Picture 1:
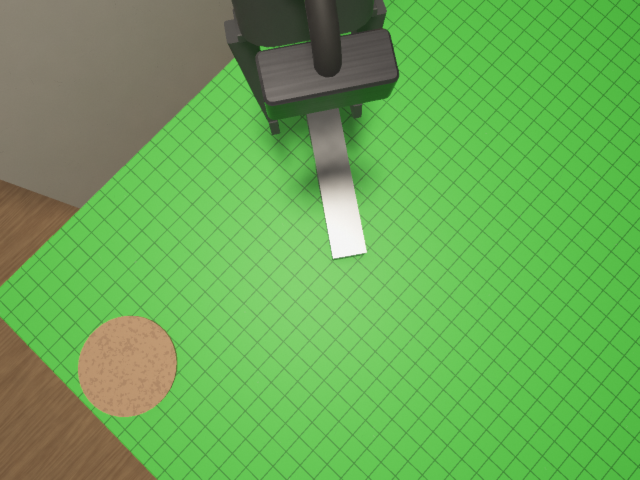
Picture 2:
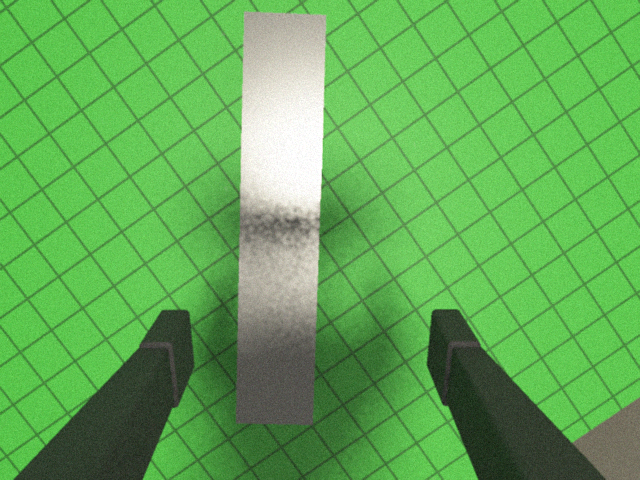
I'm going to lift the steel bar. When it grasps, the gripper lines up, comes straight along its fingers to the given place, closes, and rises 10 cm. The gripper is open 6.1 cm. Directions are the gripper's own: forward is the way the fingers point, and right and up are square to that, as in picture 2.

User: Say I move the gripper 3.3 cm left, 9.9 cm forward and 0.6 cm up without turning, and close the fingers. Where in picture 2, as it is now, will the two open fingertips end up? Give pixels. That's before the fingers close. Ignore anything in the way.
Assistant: (170, 212) and (305, 212)

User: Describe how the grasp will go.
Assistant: A finger hits the steel bar on the way in.

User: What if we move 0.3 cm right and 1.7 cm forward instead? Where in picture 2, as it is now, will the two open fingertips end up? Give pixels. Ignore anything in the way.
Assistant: (218, 307) and (425, 307)
